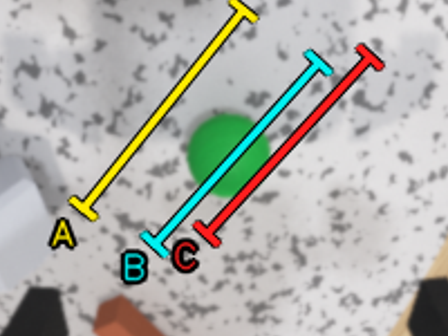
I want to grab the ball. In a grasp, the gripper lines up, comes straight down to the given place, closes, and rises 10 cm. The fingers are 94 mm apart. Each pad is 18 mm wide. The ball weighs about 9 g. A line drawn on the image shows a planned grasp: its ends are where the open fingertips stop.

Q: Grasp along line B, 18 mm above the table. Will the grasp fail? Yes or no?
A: No
